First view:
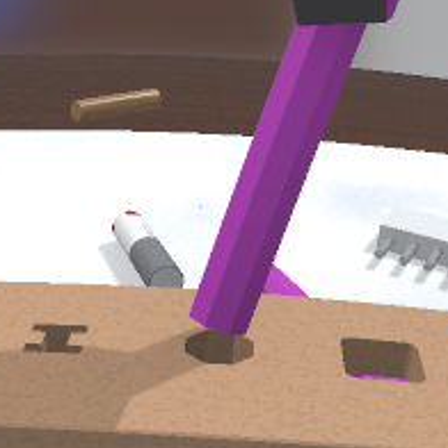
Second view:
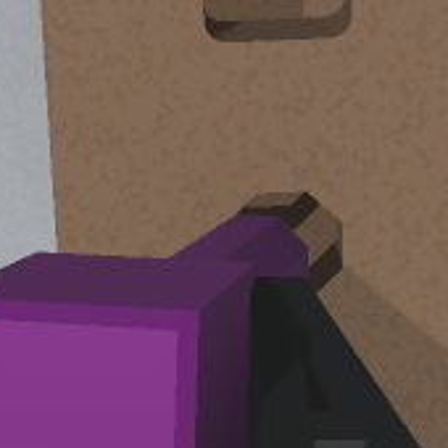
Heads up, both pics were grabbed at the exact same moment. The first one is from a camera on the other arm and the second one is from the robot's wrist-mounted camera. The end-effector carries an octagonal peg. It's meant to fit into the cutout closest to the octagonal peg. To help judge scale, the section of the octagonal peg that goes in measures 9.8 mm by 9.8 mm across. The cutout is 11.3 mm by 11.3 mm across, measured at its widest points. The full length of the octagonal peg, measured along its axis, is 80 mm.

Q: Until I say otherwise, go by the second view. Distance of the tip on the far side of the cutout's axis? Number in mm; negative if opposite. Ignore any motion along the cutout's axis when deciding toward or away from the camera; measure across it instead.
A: 0.2
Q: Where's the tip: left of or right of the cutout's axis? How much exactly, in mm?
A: Left, 2.8 mm
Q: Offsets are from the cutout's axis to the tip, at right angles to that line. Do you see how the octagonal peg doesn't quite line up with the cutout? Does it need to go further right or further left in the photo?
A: It needs to go further right.
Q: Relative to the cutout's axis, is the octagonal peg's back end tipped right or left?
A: Left
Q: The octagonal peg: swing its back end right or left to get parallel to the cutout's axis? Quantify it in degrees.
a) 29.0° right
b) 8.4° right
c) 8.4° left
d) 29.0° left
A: b
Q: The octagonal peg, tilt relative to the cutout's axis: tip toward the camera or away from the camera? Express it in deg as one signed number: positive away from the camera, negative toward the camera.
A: 16.5
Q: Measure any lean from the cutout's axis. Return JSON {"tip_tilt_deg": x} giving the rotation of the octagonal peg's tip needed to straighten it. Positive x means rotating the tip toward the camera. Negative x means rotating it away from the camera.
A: {"tip_tilt_deg": 16.5}
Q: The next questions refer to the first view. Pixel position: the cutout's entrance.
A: (219, 346)
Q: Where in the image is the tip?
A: (217, 322)
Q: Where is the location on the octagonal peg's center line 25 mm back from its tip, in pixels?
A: (269, 183)
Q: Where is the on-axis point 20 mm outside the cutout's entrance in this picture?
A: (227, 236)
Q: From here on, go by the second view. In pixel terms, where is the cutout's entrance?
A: (282, 248)
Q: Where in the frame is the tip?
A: (256, 267)
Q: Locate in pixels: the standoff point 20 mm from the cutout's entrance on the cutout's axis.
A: (296, 332)
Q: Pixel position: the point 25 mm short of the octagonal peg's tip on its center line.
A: (214, 303)
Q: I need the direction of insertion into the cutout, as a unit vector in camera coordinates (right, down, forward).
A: [0.01, -0.39, 0.92]
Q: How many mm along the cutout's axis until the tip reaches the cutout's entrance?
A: 3.2 mm
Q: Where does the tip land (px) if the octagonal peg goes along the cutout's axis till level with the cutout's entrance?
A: (254, 254)
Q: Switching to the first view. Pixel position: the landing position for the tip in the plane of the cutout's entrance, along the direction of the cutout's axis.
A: (216, 338)
